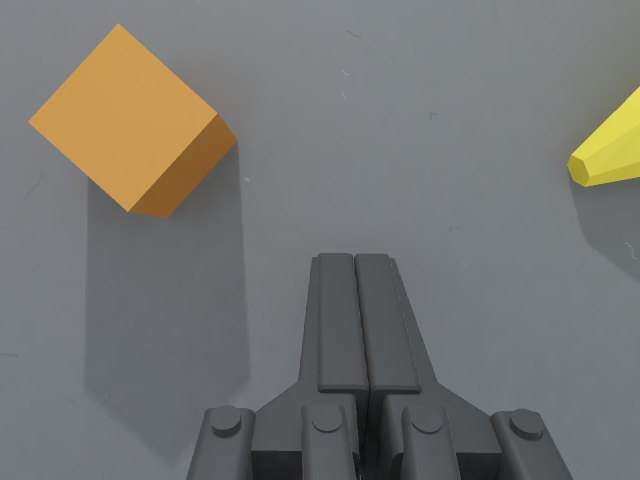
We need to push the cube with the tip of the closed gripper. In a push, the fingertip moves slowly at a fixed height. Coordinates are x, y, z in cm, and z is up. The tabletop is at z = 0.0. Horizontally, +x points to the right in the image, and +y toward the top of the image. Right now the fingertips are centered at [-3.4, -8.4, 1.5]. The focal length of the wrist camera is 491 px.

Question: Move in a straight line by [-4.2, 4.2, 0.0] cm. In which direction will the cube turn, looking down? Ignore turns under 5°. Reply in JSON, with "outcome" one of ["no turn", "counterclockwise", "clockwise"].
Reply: {"outcome": "counterclockwise"}

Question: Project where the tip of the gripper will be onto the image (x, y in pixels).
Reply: [182, 130]
